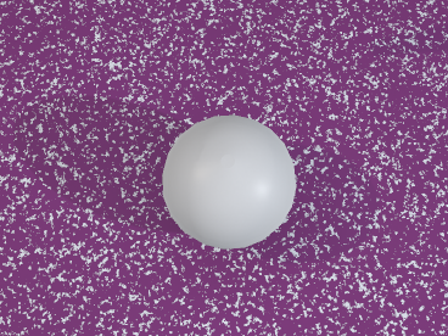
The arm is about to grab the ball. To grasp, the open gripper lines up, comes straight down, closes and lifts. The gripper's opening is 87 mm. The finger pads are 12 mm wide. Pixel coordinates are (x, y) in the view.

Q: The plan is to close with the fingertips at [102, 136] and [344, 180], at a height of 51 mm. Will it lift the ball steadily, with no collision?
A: No
